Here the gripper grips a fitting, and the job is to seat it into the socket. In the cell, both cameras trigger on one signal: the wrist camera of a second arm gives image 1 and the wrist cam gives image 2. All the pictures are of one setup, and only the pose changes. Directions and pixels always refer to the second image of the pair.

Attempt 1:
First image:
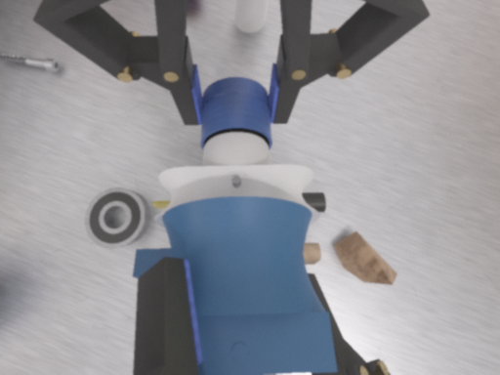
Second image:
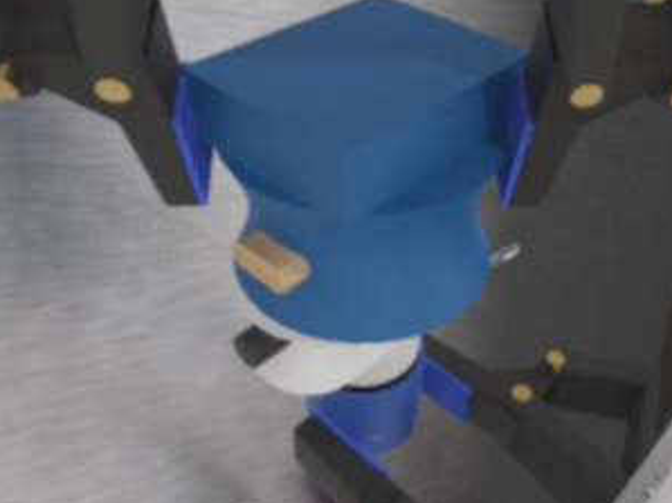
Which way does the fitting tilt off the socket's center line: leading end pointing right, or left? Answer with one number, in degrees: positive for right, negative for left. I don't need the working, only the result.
0

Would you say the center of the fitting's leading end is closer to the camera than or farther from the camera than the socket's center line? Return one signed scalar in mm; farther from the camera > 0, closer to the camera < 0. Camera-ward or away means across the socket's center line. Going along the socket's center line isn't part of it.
0

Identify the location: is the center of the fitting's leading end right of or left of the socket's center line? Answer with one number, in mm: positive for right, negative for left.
0

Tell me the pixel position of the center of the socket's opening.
[363, 347]

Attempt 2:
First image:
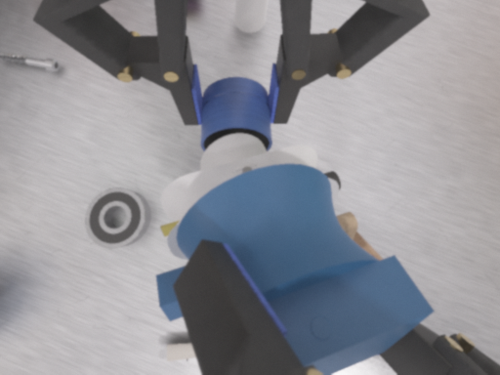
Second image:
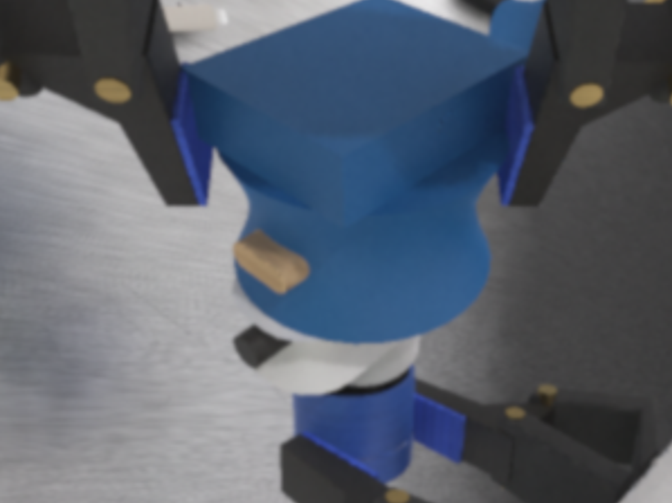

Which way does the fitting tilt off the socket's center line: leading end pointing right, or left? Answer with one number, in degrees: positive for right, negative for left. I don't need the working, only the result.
0

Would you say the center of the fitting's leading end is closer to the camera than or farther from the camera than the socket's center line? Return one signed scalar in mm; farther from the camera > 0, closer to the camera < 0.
0

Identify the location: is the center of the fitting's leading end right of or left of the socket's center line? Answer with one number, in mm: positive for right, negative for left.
+2

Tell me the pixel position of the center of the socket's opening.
[353, 368]

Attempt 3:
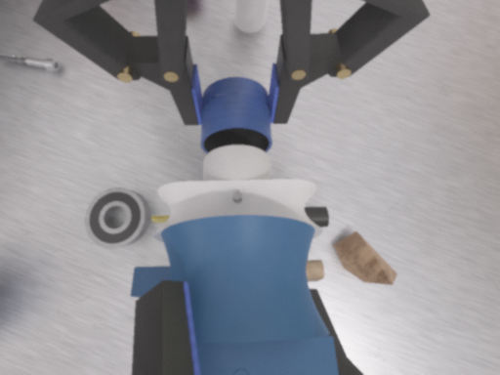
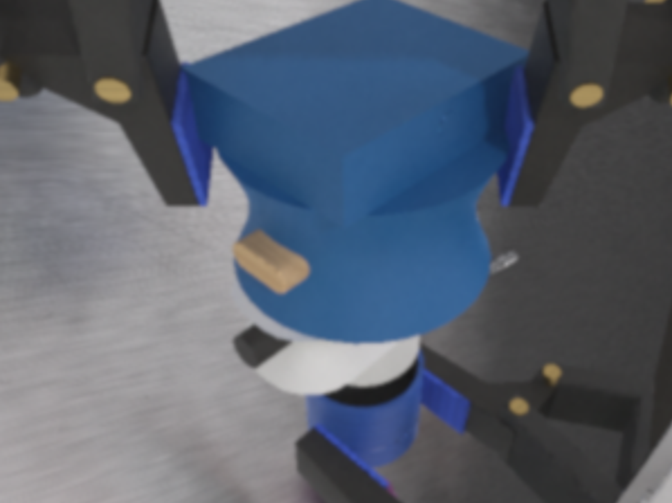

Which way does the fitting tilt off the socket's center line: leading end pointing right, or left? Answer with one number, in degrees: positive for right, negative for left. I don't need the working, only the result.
0

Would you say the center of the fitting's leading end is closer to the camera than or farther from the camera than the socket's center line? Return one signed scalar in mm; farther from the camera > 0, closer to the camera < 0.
0

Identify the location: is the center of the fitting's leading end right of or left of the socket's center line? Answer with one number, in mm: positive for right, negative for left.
0

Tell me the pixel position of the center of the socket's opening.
[363, 362]

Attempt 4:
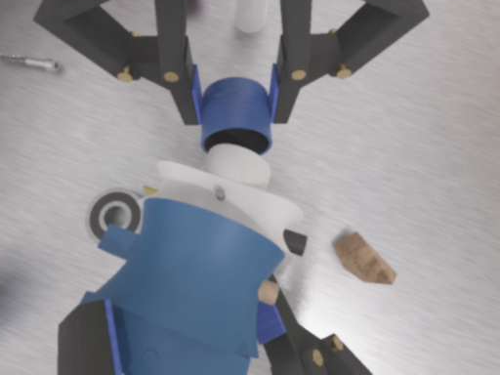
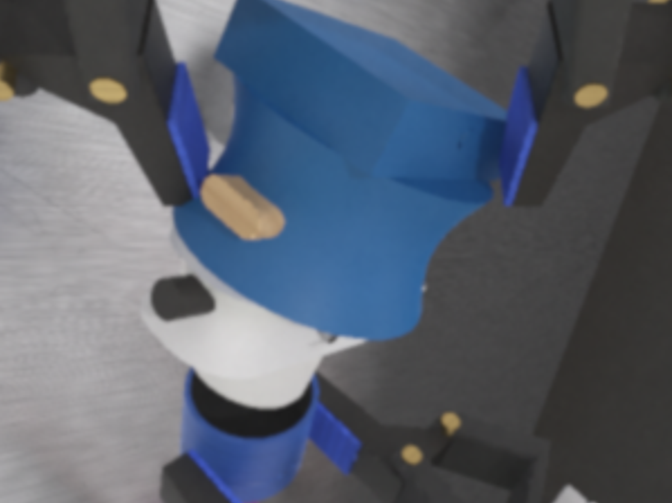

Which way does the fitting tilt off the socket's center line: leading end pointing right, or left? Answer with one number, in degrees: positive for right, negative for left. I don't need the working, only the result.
-15

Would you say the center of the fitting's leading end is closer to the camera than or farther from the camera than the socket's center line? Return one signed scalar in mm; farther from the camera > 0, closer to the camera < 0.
0

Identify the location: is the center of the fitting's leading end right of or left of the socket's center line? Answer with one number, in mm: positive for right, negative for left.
-2

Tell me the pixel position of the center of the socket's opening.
[253, 387]

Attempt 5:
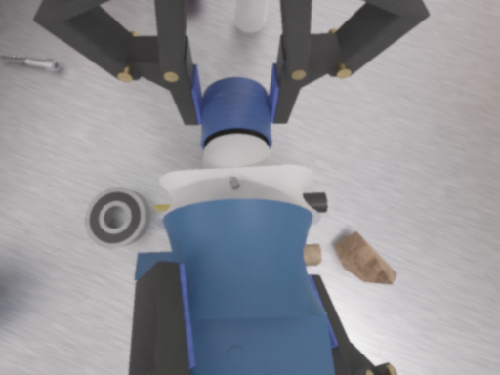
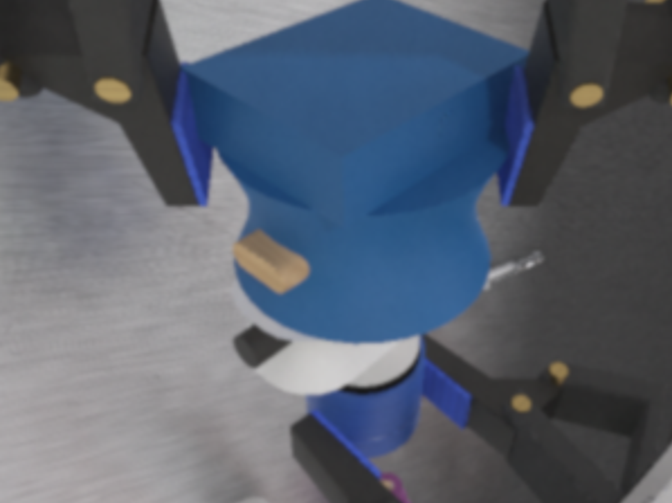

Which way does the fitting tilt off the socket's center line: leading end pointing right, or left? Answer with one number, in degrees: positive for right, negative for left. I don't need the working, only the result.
0

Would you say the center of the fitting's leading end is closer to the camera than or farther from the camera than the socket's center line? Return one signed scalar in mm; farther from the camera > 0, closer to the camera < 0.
0

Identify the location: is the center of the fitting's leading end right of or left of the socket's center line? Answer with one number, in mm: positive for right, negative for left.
0

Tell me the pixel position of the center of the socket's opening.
[364, 349]

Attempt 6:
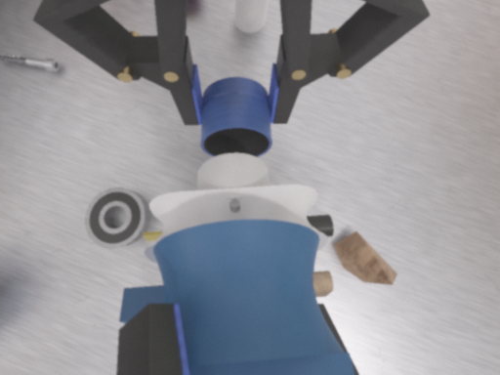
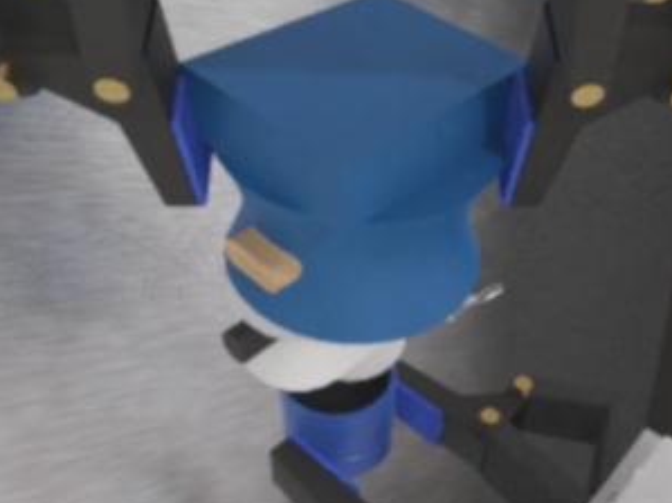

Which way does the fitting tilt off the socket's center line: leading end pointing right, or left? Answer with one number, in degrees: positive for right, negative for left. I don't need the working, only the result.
-3

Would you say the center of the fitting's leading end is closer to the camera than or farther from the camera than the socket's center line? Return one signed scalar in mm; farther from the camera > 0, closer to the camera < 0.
-1

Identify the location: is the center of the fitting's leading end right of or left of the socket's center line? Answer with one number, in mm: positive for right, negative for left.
+3

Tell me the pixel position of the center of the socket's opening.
[337, 372]
